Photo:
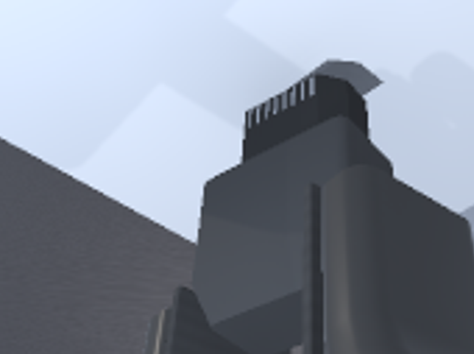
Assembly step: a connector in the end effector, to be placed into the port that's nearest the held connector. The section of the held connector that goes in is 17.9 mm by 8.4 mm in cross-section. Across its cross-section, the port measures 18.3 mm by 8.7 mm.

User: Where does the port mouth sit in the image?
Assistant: (317,98)
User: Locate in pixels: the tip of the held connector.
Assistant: (298,109)
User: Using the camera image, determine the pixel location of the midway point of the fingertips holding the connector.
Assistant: (297,266)
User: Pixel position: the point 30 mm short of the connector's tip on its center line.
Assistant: (295,290)
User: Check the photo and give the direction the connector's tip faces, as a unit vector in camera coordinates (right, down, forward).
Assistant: [0.00, -0.70, 0.71]
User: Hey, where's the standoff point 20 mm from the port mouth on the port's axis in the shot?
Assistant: (317,205)
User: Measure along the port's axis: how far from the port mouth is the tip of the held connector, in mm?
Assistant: 2.9 mm
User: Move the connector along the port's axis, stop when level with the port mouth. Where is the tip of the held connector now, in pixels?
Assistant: (298,95)
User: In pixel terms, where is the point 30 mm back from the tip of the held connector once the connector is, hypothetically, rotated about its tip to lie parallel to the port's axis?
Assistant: (294,290)
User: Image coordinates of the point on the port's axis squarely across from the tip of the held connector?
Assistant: (317,112)
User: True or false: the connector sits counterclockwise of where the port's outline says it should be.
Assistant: False.
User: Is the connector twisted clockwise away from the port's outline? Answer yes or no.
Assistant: Yes
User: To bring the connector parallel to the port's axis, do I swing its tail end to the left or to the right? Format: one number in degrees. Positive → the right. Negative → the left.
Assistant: 0
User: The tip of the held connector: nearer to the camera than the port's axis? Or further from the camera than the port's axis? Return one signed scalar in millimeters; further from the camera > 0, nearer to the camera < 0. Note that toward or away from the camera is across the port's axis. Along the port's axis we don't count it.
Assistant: -0.6
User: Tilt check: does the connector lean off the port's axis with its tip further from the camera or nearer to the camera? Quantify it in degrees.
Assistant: 0°
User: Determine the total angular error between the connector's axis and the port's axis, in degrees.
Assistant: 0°
